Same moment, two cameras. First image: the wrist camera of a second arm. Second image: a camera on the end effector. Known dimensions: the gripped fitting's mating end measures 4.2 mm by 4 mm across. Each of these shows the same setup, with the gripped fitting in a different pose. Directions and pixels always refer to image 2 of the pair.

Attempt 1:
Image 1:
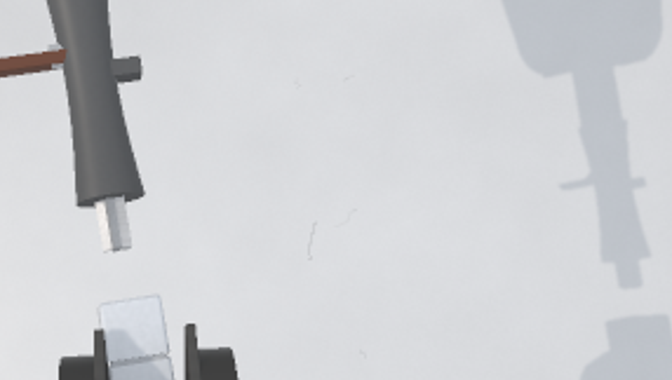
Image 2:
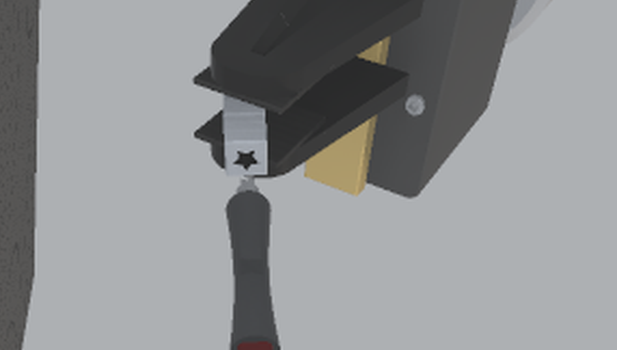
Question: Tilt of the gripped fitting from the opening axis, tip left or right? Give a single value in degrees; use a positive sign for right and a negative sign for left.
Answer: 0

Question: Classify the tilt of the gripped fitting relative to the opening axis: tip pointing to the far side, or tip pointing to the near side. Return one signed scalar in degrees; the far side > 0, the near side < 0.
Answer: 0

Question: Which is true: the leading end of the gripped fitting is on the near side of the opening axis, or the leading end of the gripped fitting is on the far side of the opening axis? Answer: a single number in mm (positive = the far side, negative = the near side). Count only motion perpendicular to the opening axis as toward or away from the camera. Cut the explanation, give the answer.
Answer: 0.0
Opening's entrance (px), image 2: (246, 159)

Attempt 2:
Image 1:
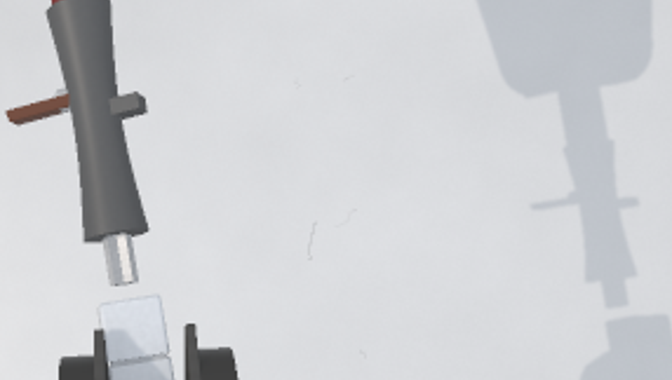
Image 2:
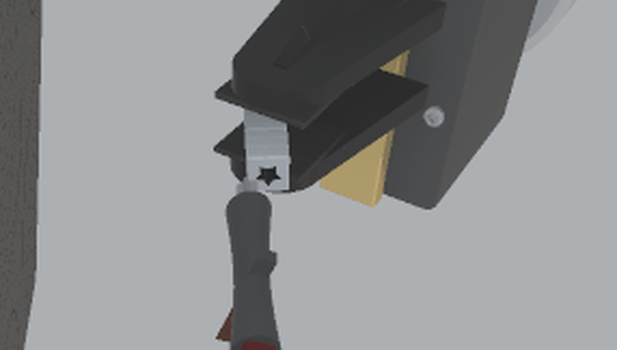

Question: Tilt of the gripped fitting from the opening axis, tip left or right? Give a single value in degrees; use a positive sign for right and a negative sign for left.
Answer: 0

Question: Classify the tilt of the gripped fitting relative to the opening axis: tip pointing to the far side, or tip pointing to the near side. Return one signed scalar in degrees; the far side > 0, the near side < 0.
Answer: 0

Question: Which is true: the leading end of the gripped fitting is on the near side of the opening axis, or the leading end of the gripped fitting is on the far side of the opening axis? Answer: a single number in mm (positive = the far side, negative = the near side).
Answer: -0.3
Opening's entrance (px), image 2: (268, 175)

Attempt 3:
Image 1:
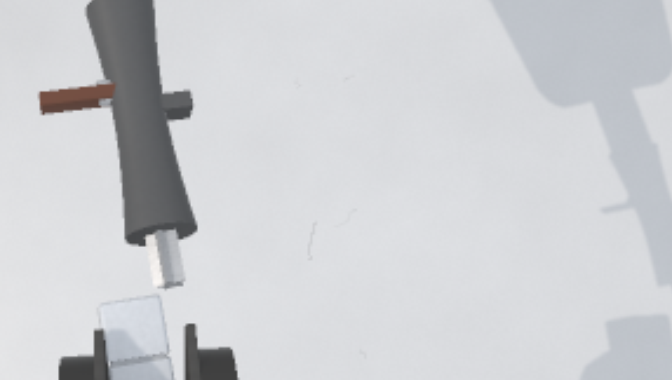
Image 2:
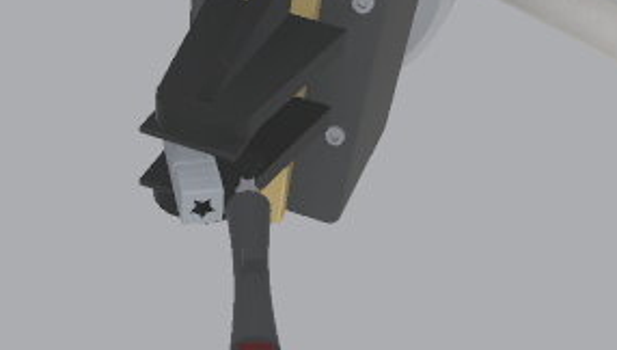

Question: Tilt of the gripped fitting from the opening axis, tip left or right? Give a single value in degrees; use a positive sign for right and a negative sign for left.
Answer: 10

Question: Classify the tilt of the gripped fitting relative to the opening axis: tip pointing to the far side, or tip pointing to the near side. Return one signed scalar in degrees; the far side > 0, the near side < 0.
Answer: 3

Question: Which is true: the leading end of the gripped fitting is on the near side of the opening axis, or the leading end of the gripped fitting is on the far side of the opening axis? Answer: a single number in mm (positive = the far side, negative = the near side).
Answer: -3.1
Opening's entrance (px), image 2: (202, 208)

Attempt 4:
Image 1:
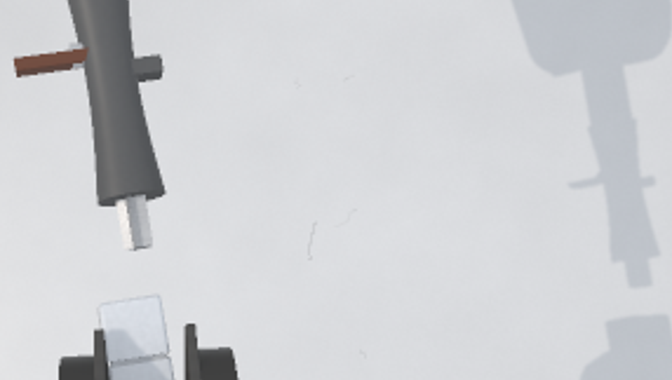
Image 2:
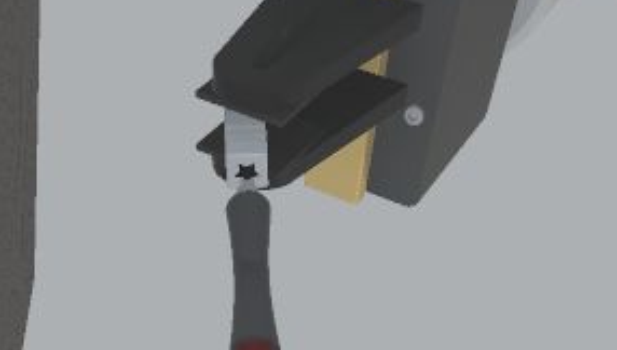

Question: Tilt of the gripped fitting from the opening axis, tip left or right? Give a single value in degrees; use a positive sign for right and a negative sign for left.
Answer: 0

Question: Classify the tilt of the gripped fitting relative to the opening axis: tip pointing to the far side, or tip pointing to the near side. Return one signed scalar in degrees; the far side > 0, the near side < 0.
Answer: 0

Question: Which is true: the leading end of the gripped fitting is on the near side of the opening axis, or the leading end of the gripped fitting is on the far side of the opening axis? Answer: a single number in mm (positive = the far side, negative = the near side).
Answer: -2.9
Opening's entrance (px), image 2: (247, 172)

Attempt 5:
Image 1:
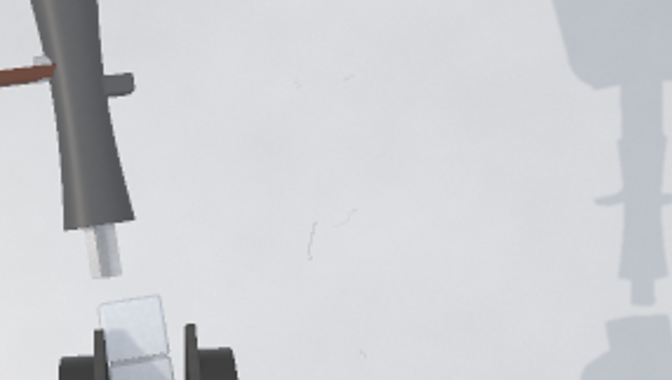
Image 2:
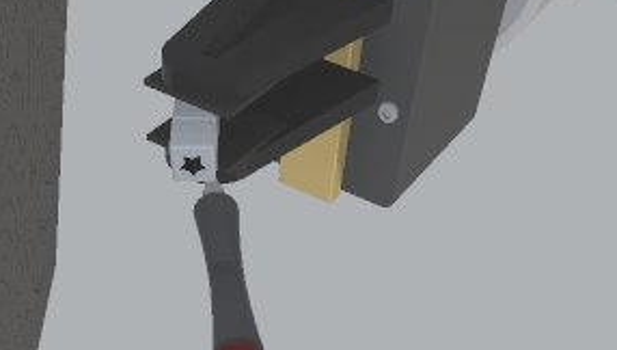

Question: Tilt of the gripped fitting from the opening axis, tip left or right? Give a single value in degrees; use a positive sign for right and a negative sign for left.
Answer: -8

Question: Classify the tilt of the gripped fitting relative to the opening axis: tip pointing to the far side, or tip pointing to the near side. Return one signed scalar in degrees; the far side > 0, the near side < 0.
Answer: 1

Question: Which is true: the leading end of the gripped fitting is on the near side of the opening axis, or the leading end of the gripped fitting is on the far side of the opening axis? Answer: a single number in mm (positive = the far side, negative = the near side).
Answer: 1.8
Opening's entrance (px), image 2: (192, 165)

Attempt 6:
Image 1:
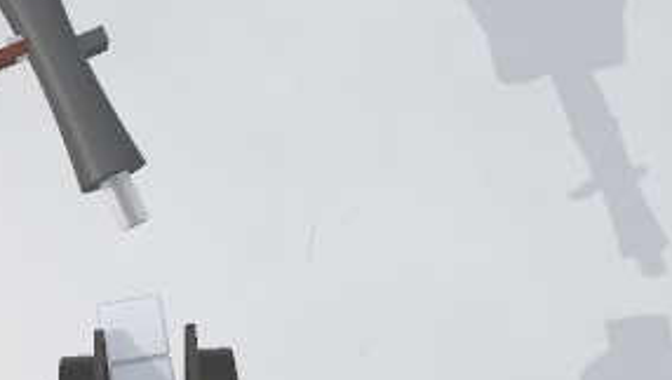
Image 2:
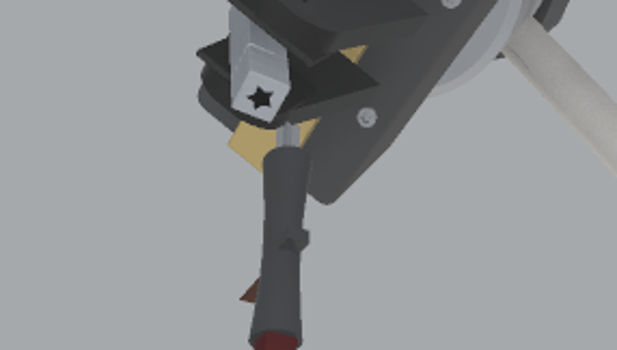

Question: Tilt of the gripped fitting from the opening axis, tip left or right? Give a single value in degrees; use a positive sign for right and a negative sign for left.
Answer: 7

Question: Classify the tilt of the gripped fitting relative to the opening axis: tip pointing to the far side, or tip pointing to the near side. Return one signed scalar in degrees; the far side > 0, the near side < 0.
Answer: -14

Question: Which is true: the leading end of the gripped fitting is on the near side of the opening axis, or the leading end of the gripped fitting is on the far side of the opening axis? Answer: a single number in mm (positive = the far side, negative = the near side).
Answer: -0.3
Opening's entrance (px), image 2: (260, 98)
